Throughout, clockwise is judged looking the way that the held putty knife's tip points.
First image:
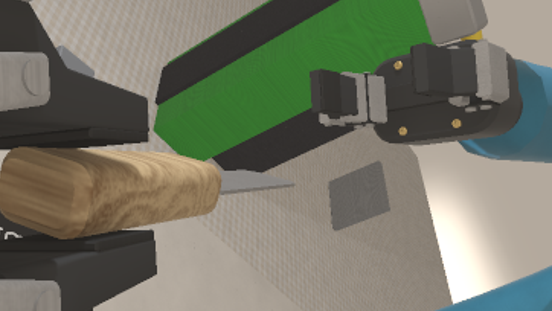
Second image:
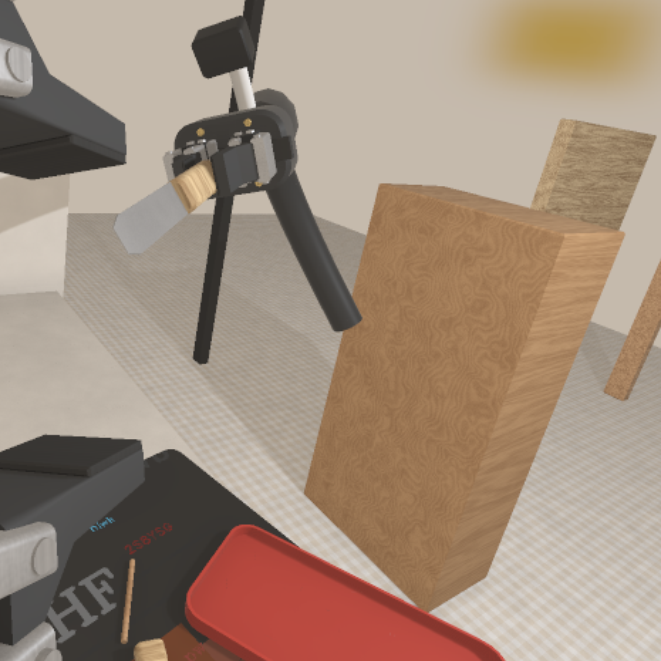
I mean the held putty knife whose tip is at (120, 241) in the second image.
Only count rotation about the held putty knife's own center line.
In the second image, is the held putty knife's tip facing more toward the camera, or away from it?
Toward
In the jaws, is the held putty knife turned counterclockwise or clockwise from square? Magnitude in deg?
Clockwise, 17.6°
